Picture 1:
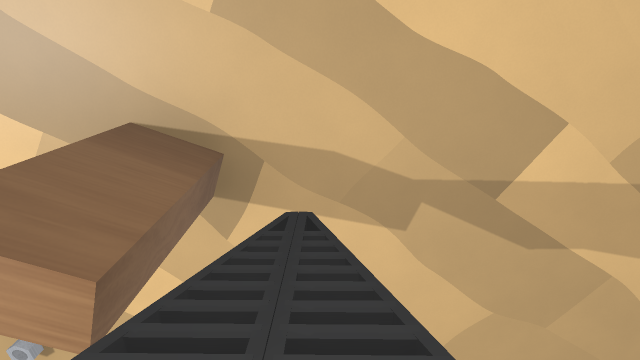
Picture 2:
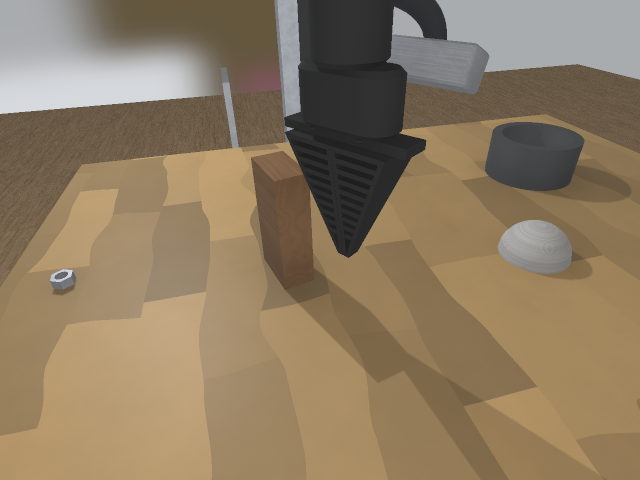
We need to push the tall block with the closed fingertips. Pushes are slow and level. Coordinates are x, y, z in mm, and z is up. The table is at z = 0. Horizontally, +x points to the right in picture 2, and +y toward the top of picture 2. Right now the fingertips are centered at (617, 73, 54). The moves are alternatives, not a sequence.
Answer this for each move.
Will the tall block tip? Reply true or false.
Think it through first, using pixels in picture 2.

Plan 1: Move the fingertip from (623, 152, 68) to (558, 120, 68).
Center of mass: (283, 221)
Path: (349, 182) to (267, 203)
The push is 68 mm up, and the edge of the base is 13 mm past the center of mass.
Tipping takes table friction over about 0.2, and most tables have more.
Answer: true

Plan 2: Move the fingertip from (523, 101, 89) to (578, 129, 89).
Center of mass: (283, 221)
Path: (212, 190) to (293, 172)
The push is 89 mm up, and the edge of the base is 13 mm past the center of mass.
Tipping takes table friction over about 0.1, and most tables have more.
Answer: true
